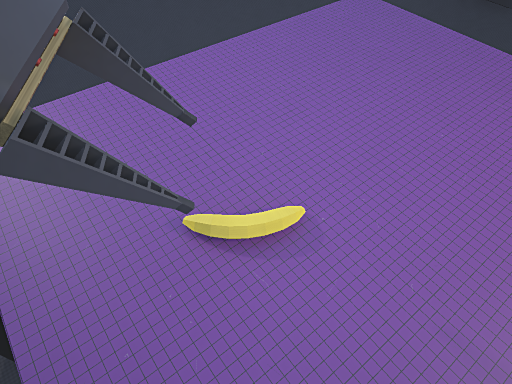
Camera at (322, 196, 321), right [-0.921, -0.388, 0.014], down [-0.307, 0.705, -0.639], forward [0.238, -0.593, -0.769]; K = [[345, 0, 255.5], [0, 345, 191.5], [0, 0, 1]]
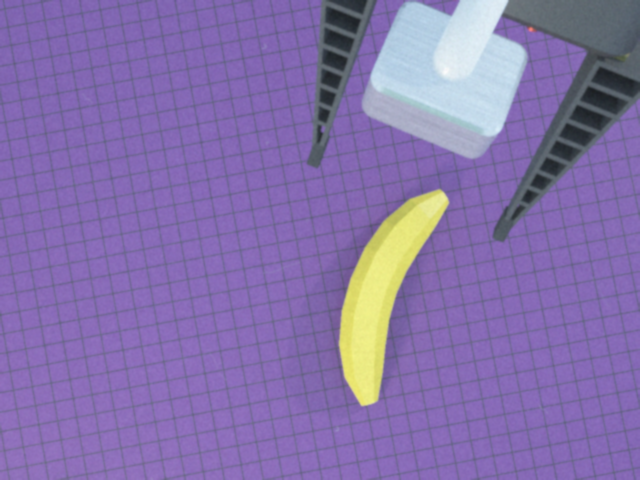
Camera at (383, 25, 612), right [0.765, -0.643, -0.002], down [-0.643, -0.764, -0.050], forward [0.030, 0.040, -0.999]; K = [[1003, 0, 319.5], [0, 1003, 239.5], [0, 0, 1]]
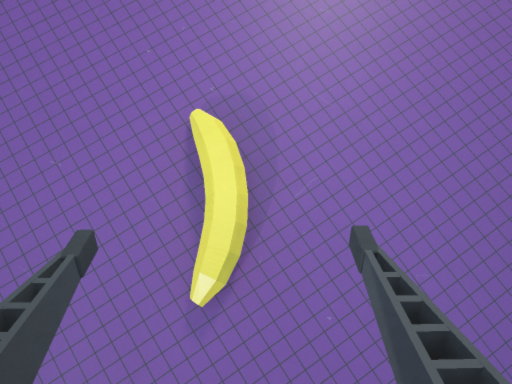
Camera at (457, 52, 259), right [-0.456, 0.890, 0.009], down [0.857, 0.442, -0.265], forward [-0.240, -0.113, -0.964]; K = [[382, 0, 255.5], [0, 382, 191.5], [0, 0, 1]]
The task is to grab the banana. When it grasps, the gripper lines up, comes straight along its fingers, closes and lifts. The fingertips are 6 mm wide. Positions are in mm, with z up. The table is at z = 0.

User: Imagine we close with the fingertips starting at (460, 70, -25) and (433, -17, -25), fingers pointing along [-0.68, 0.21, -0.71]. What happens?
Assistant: A finger hits the table on the way in.
